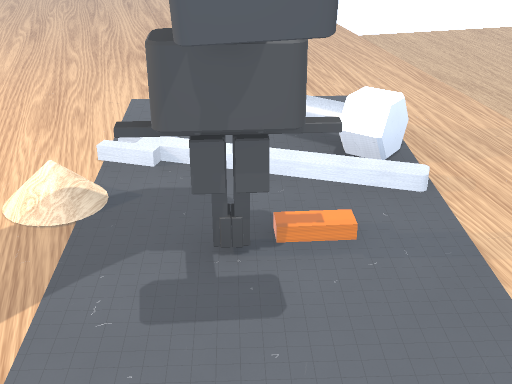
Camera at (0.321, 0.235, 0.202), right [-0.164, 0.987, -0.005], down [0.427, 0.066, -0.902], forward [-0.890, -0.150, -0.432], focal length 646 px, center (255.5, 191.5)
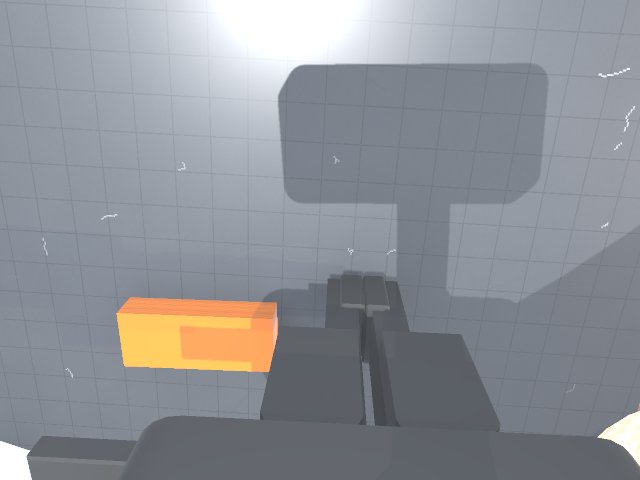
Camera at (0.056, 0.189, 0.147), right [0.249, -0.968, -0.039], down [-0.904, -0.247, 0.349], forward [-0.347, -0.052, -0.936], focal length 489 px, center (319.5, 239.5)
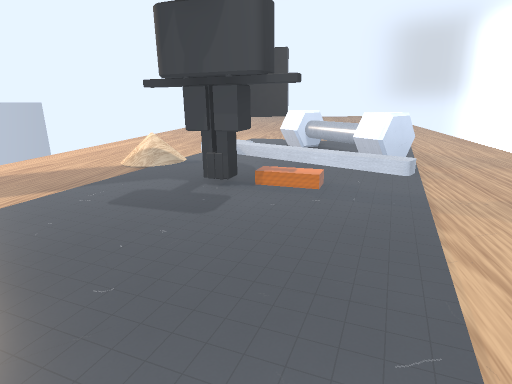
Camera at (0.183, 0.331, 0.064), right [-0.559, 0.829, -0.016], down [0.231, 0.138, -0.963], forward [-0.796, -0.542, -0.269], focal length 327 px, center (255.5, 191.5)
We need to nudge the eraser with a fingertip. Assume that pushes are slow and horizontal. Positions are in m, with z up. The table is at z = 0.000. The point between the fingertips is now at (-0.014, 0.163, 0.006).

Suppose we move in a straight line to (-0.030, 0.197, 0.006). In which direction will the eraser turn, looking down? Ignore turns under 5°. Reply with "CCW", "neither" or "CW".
neither

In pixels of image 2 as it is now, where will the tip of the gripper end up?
(249, 320)

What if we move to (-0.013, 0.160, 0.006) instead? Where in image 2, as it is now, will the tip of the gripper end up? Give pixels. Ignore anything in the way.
(370, 304)
